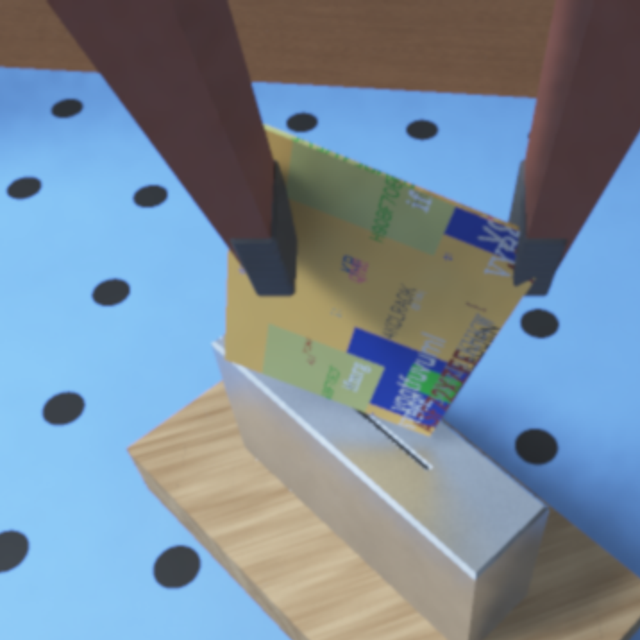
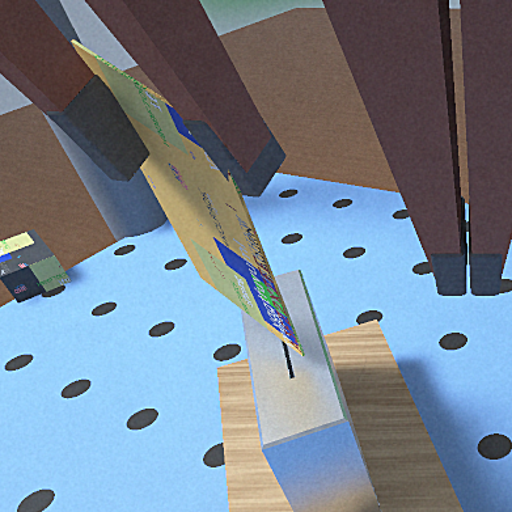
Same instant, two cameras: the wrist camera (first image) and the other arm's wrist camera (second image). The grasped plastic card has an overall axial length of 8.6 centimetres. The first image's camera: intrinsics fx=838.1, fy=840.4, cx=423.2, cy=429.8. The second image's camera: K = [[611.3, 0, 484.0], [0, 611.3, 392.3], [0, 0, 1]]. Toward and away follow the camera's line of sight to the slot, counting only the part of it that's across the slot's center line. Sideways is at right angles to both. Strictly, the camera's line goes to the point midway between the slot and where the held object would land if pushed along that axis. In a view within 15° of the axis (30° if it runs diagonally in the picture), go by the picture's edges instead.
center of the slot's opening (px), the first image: (354, 405)
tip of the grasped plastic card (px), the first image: (328, 397)
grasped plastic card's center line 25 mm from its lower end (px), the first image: (342, 352)
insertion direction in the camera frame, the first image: [0.00, 0.56, 0.83]
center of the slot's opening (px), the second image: (282, 333)
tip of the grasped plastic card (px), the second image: (251, 315)
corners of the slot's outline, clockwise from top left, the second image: (272, 298), (275, 297), (293, 375), (289, 376)
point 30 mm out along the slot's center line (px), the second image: (252, 261)
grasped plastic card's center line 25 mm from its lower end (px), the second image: (227, 266)
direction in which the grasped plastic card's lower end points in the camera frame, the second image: [-0.03, 0.51, 0.86]
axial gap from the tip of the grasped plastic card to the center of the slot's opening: 10.6 mm
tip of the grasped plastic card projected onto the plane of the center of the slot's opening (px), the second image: (261, 339)
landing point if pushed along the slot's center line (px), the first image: (332, 421)
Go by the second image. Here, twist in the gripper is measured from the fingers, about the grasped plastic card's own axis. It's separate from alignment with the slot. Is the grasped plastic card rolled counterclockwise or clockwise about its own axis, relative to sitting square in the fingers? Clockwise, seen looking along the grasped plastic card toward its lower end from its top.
clockwise
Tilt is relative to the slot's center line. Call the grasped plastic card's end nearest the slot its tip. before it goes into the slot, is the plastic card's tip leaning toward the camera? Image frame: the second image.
no
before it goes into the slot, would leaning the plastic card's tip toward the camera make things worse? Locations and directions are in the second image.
no
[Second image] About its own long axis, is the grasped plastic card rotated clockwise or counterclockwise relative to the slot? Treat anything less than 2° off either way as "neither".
counterclockwise
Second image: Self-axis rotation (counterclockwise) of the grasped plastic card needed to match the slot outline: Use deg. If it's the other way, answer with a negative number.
-29
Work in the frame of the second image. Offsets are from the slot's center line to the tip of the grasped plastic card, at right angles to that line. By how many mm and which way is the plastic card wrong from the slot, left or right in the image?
7.4 mm left
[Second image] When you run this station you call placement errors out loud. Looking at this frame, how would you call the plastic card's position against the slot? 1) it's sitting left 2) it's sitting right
1
